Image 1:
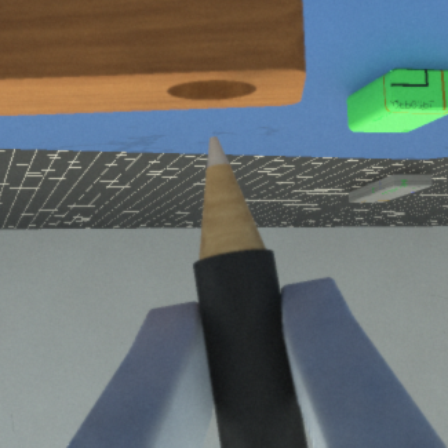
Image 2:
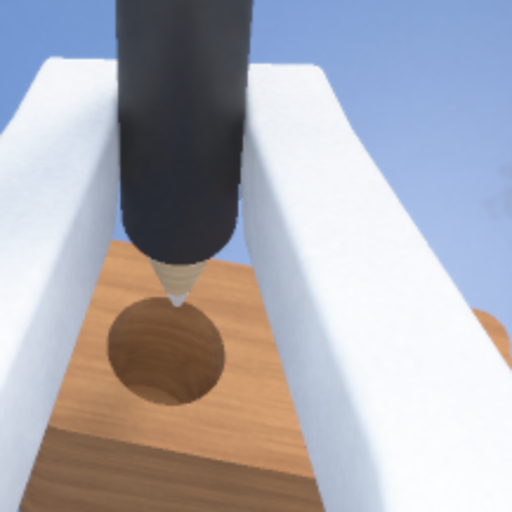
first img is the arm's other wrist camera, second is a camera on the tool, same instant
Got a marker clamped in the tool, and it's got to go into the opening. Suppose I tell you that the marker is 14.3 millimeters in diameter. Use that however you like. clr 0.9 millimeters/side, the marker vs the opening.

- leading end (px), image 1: (213, 137)
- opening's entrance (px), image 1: (211, 90)
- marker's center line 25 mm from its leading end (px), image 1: (235, 273)
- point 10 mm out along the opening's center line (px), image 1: (213, 144)
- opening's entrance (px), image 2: (166, 349)
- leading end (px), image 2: (177, 301)
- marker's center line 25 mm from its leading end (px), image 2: (179, 200)
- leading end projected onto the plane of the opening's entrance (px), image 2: (167, 336)
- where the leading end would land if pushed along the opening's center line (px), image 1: (212, 93)
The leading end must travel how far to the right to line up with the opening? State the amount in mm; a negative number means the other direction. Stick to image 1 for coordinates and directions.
0
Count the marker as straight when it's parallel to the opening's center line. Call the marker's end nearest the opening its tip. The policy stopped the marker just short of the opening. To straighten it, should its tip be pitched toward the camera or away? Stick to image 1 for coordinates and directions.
Its tip should be pitched toward the camera.
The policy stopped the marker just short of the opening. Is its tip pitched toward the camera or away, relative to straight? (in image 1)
Its tip is pitched away from the camera.
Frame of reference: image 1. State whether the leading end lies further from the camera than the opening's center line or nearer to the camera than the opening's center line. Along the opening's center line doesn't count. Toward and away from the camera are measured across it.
further
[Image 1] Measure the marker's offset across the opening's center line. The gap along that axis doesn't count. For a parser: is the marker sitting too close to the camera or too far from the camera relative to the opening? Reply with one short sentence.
It is too far from the camera.
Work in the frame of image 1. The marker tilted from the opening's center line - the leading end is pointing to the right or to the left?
left
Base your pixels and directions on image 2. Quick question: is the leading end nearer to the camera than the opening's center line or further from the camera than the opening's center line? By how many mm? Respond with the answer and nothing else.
further, 2 mm
